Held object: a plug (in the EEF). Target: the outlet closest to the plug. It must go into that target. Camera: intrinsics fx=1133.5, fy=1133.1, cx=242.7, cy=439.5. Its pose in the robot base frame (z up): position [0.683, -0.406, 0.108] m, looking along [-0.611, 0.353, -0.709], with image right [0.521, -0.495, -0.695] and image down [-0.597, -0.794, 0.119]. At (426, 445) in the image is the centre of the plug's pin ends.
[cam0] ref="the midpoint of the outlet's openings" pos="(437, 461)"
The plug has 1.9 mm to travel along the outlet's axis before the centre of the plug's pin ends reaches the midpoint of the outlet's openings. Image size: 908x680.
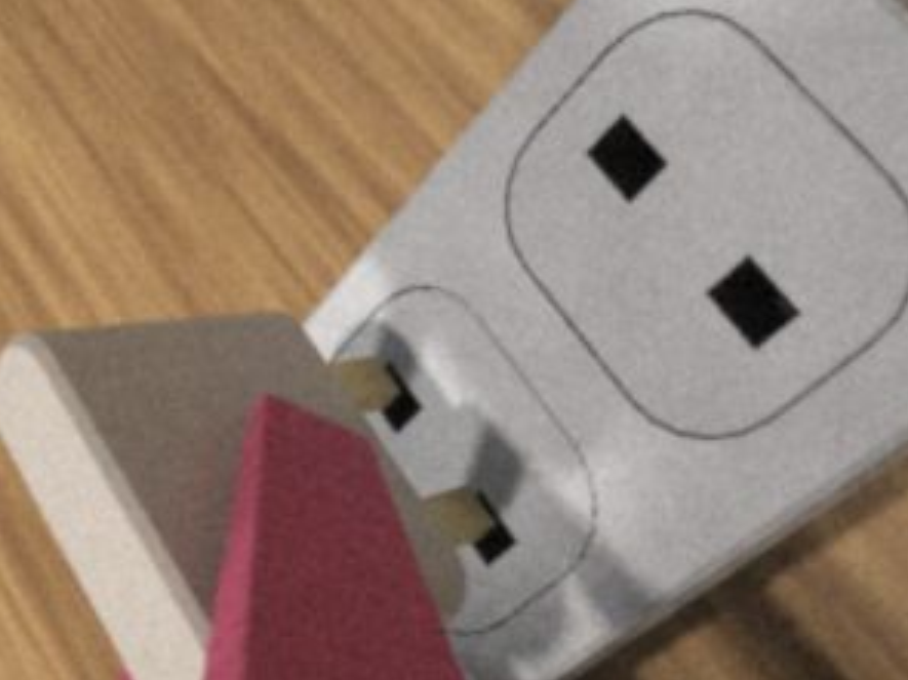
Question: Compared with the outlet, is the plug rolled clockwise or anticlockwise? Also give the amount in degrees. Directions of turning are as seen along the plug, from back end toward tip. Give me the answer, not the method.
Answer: 1° anticlockwise

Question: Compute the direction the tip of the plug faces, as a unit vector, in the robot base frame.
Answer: [0.04, 0.00, -1.00]

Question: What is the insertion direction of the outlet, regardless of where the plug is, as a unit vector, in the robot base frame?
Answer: [0.00, 0.00, -1.00]

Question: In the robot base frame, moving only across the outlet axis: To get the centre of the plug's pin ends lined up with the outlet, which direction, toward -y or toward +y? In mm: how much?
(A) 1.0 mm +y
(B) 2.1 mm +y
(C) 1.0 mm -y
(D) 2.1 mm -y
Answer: D

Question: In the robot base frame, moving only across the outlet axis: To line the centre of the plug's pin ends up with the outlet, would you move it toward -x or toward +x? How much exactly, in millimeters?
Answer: 1.2 mm -x

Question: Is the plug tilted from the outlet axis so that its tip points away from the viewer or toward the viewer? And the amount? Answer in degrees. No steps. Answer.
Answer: 2° toward

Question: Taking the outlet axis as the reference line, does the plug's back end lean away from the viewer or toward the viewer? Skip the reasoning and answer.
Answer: away

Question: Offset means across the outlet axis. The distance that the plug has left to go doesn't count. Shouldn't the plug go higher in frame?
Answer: No

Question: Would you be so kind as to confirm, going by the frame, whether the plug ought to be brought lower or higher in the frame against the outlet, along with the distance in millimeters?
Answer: Lower, 2.4 mm

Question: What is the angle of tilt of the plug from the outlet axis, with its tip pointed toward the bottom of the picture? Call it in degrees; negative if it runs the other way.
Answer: -1

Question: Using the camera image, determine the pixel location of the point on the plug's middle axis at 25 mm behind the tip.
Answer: (299, 476)

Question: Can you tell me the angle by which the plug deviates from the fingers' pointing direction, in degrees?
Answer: 55

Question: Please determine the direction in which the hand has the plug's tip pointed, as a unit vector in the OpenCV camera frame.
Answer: [0.71, -0.14, 0.68]

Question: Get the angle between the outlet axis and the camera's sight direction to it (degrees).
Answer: 36

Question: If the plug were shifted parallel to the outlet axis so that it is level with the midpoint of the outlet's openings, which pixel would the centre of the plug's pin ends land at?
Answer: (434, 444)
